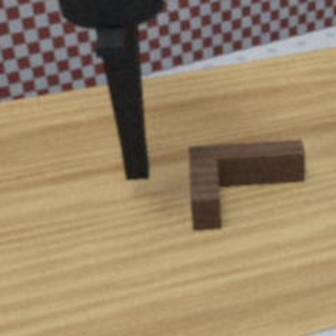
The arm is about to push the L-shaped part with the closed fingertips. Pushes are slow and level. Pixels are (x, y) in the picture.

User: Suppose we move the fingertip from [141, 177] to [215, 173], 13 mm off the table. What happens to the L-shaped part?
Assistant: It slides along with almost no turn.
